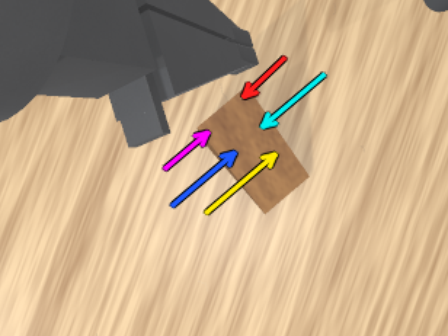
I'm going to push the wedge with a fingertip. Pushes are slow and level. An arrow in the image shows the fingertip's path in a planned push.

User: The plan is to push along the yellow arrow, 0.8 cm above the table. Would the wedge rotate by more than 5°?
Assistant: Yes.
